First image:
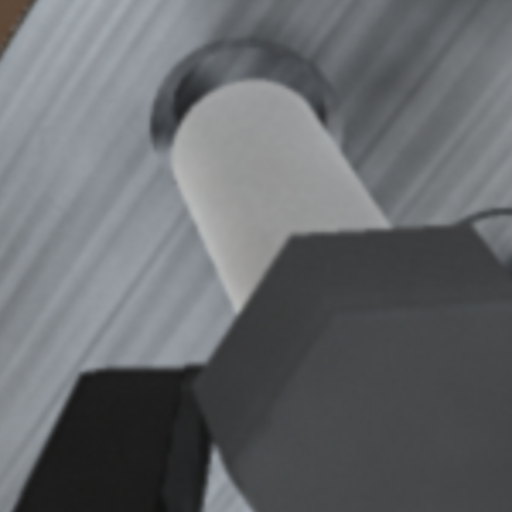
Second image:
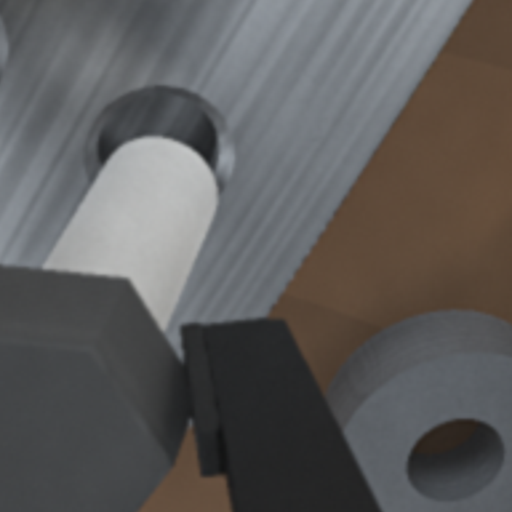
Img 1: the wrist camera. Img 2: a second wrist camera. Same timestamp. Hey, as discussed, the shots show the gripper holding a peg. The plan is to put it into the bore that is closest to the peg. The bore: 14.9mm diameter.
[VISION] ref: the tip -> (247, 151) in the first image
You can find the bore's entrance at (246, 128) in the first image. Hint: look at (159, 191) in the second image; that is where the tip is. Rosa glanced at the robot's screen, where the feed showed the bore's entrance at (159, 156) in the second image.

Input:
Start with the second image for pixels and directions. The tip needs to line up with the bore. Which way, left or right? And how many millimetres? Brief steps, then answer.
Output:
Tip at (159, 191), bore at (159, 156)
Gap along the axis ≈ 7.6 mm
Pushed straight in, it lands at (154, 164)
Its miss has a component of 6.6 px left
Scale that way ≈ 8.37 px/mm
Offset = 6.6 / 8.37 = 0.8 mm
Answer: Right, 0.8 mm

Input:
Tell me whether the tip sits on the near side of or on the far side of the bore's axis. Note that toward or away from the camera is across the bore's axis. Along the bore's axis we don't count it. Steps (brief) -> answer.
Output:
The second image: tip at (159, 191), bore at (159, 156)
The first image: tip at (247, 151), bore at (246, 128)
Let g be the gap along the axis, d the offset away from the second image's camera, and s the offset to the right in the second image
s ≈ -0.8 mm
In the second image it looks 3.9 mm out along the axis: 0.4 g + 0.91 d + 0.01 s = 3.9
In the first image it looks 2.0 mm out along the axis: 0.4 g - 0.88 d + 0.25 s = 2.0
Solving: g = 7.6 mm, d = 1.0 mm
Answer: Far side

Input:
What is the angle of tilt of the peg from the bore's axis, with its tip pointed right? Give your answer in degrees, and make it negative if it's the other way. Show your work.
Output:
Tip at (159, 191)
30 mm back along its center line: (89, 326)
If it were straight, that would be at (182, 324)
The difference has a component of 92.3 px left
At about 10.44 px/mm, that's 92.3 / 10.44 = 8.8 mm
Its rear end leans asin(8.8 / 30) = 17° that way, so its tip points right
Answer: 17
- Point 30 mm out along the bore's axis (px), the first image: (216, 281)
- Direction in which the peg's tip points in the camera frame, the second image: [0.30, -0.53, 0.79]
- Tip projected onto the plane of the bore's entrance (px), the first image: (253, 118)
